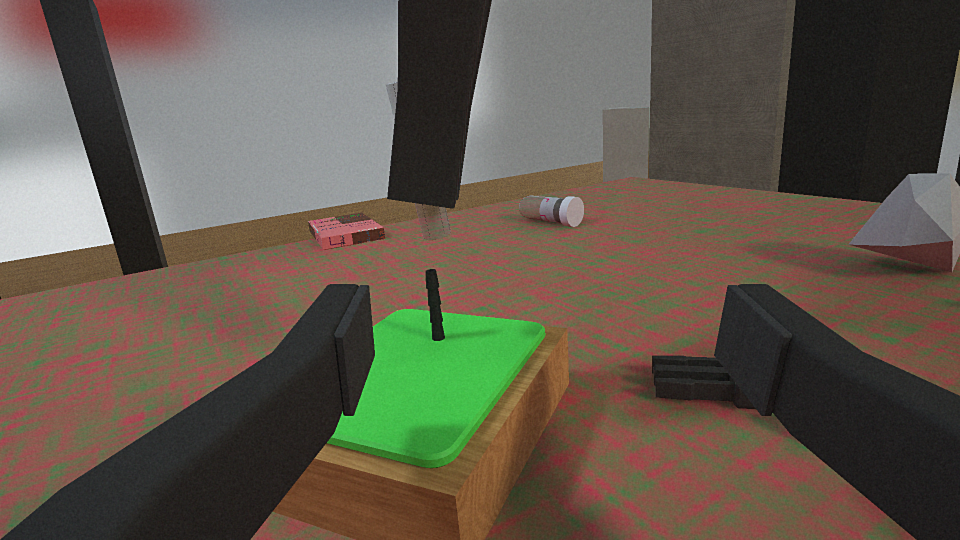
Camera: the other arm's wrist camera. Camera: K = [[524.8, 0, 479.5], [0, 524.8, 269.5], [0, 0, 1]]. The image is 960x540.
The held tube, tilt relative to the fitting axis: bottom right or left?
right
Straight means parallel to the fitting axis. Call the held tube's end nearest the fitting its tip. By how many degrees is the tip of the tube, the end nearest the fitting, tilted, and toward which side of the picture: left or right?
7° to the right
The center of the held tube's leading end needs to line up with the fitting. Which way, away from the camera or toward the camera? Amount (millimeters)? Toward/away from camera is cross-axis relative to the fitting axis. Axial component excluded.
away, 3 mm
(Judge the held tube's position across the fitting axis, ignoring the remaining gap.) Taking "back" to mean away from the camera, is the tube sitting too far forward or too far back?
too far forward
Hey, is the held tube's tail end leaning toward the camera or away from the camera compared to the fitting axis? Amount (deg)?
toward, 4 deg
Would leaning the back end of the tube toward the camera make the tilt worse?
Yes
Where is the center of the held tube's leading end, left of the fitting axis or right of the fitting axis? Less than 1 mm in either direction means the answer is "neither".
right
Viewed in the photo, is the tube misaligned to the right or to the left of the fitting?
Right
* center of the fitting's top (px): (430, 270)
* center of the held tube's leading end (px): (437, 235)
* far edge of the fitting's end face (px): (430, 269)
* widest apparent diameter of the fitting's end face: 11 px
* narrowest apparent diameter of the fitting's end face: 3 px
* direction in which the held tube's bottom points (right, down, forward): [0.19, 0.91, 0.38]
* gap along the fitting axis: 13 mm
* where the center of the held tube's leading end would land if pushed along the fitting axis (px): (441, 272)
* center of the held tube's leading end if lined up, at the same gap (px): (426, 234)
